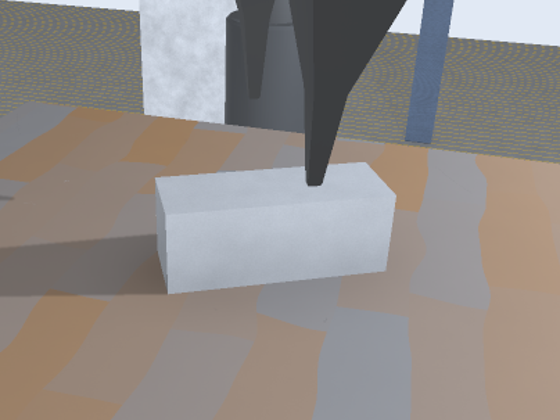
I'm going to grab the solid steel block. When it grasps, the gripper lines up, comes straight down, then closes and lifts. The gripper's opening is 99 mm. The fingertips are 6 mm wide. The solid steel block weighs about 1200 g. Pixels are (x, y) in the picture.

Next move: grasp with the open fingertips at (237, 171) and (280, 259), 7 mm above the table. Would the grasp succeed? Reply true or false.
false
